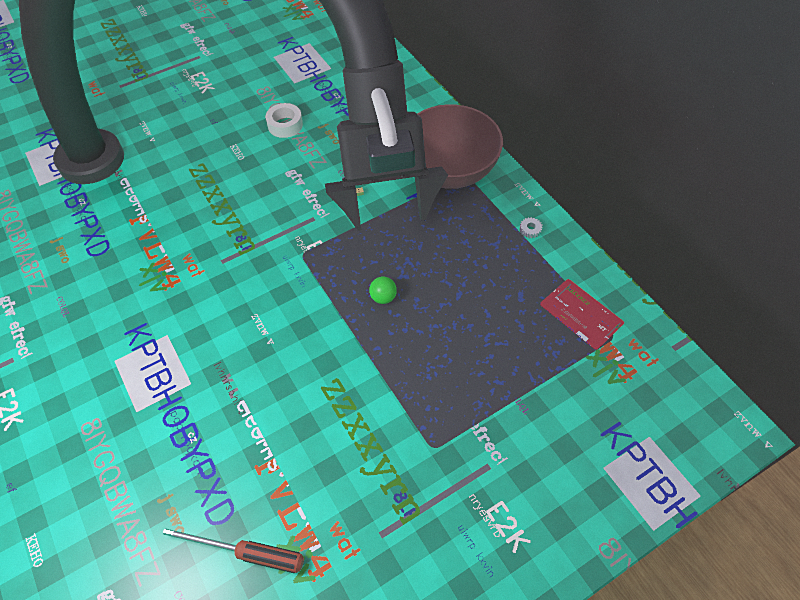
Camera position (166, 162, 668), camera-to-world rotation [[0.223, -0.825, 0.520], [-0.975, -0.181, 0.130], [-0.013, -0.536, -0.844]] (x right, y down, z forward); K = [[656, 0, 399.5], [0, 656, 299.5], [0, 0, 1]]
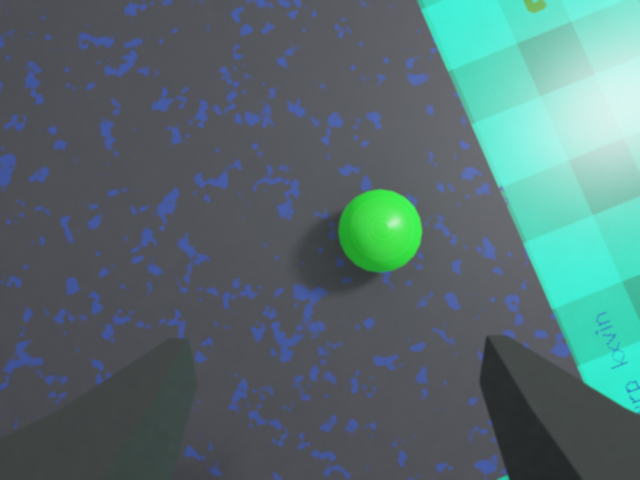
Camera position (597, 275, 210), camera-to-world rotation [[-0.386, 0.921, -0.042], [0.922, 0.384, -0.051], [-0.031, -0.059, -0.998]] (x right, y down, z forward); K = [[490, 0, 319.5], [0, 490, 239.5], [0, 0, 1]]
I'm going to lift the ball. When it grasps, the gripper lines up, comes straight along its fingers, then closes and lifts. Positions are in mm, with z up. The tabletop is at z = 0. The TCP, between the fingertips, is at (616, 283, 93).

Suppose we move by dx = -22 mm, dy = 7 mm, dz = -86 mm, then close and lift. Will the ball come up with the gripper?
No
